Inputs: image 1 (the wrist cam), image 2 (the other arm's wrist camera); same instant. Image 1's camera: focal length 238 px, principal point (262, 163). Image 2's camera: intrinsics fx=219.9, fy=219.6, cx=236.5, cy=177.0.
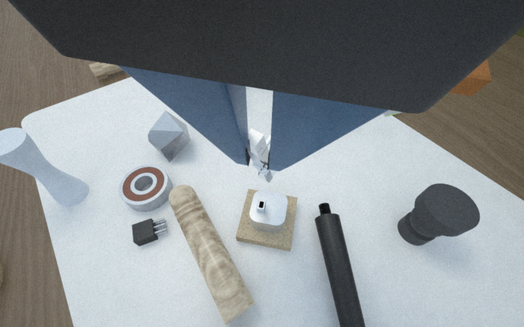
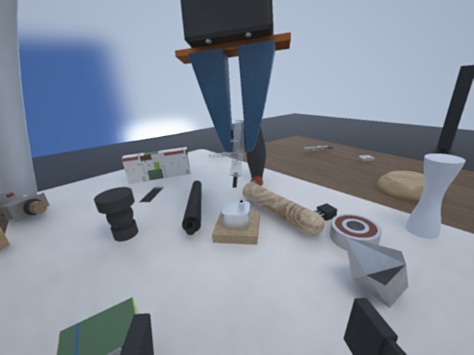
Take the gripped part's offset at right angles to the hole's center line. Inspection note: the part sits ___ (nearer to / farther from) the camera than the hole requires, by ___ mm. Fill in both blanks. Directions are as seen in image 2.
Nearer to, 10.2 mm
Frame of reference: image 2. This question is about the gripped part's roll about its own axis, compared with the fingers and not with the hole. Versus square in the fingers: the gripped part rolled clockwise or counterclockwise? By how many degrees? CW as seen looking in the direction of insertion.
Can't tell exactly from this view: somewhere between 55° clockwise and 13° clockwise. I'd look again from closer, or from another side.
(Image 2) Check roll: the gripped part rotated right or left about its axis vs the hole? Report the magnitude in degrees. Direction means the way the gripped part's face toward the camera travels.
Can't tell exactly from this view: probably between 31° left and 10° right. I'd look again from closer, or from another side.
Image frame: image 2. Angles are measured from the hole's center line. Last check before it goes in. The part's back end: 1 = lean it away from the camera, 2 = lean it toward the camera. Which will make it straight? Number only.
2
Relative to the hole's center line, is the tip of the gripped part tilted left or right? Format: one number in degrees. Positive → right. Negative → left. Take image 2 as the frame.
-9
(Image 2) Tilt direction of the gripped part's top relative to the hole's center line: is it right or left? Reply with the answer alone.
Right
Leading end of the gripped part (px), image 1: (269, 179)
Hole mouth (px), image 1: (261, 204)
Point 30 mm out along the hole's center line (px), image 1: (261, 185)
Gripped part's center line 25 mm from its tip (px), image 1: (264, 167)
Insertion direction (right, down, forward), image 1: [-0.01, 0.58, 0.81]
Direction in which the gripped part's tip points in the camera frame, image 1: [0.16, 0.37, 0.91]
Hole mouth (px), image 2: (241, 201)
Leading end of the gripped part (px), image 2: (234, 187)
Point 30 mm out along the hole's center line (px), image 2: (239, 175)
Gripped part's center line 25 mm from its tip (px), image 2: (236, 162)
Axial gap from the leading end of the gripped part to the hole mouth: 0.0221 m
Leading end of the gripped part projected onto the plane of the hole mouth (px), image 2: (236, 206)
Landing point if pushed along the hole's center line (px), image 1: (268, 193)
